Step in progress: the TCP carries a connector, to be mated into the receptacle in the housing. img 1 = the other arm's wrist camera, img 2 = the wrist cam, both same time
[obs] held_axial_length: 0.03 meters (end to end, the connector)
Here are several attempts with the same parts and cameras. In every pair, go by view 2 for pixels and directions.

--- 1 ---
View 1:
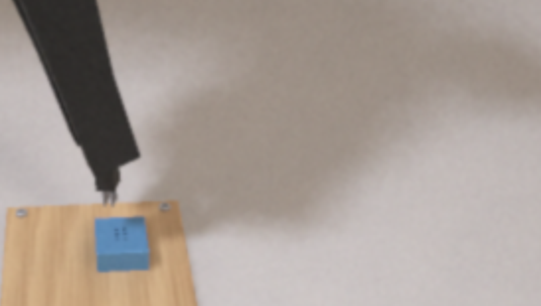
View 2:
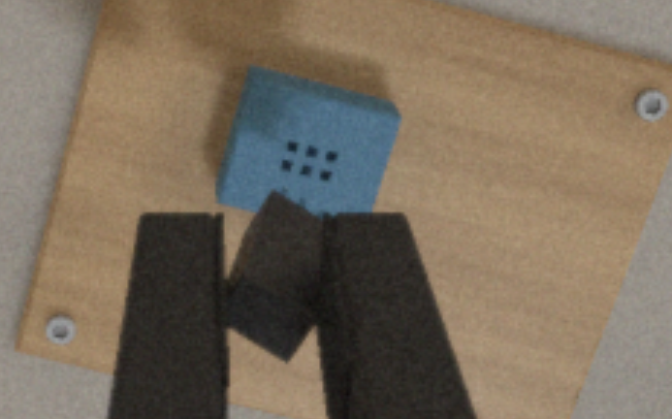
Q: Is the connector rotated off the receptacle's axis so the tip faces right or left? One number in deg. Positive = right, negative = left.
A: 11
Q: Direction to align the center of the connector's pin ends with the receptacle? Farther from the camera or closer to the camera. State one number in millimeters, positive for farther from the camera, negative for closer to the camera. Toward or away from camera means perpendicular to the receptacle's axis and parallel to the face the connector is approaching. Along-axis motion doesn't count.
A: -1.8
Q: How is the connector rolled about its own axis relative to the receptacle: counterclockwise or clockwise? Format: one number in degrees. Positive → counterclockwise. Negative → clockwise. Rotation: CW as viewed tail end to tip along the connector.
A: -15
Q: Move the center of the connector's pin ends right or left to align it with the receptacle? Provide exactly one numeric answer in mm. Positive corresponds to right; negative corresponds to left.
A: 3.0
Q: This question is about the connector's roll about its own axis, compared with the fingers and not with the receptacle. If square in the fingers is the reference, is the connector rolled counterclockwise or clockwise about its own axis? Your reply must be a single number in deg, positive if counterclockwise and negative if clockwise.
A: -30
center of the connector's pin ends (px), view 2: [296, 210]

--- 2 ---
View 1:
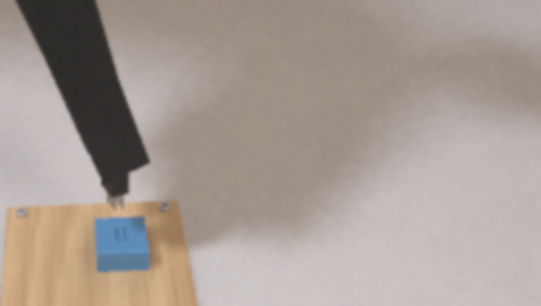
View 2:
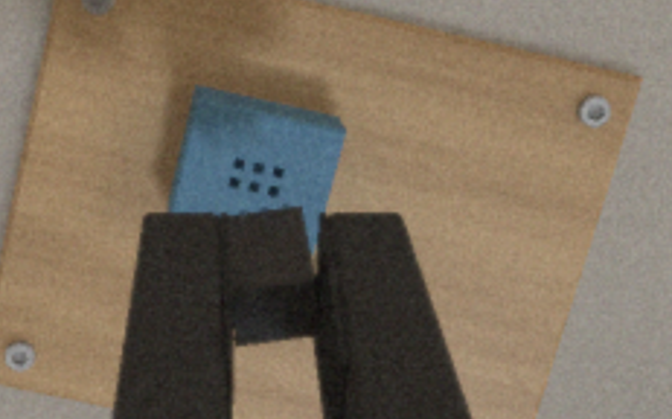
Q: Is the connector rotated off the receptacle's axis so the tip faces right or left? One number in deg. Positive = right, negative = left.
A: 2
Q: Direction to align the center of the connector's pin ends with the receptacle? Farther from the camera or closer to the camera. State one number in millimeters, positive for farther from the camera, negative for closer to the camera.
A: -1.8
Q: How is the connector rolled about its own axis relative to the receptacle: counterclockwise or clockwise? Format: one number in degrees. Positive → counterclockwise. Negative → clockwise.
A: 22
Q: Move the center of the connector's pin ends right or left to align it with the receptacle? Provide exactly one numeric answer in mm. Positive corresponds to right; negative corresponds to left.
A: 0.0
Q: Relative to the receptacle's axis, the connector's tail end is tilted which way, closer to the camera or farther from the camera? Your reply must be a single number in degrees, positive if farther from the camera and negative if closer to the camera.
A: -1
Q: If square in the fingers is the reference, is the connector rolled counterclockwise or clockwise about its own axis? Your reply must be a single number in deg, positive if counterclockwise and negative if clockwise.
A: 9
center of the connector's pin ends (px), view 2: [265, 219]
